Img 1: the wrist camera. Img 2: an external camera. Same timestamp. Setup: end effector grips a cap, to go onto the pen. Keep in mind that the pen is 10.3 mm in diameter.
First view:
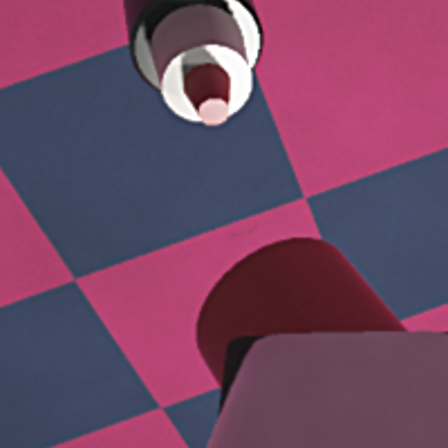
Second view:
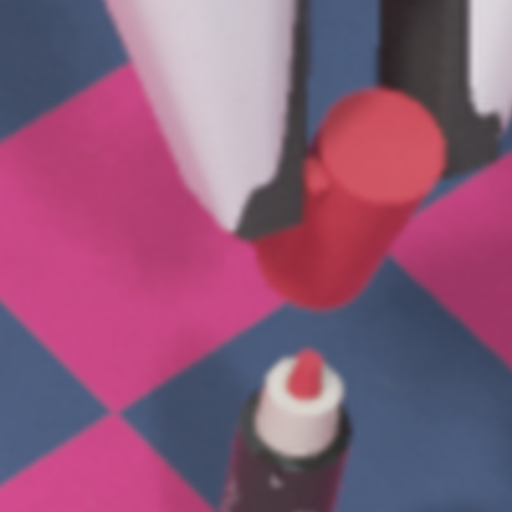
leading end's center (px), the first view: (274, 306)
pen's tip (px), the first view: (213, 112)
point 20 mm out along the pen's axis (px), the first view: (245, 242)
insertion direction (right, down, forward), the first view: [-0.24, -0.57, 0.79]
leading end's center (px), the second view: (312, 255)
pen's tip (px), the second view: (309, 361)
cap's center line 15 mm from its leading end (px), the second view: (347, 200)
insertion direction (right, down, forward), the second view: [0.01, 0.56, 0.83]
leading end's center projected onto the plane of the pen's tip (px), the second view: (287, 379)
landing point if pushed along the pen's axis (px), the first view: (232, 141)

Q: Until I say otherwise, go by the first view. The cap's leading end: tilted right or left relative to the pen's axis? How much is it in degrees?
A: 16° left

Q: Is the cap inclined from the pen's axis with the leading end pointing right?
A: no

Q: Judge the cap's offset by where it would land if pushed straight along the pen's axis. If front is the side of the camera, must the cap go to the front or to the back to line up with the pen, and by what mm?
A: To the front, 4.1 mm.

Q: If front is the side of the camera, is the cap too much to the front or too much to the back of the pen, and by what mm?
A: Too much to the back, 4.1 mm.

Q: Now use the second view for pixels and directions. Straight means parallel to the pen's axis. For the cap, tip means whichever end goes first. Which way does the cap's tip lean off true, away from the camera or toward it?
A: Away

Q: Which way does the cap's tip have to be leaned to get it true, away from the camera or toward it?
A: Toward

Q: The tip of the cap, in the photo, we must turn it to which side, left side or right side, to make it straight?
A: right

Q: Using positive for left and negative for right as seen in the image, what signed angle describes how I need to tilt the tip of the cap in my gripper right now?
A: -10°
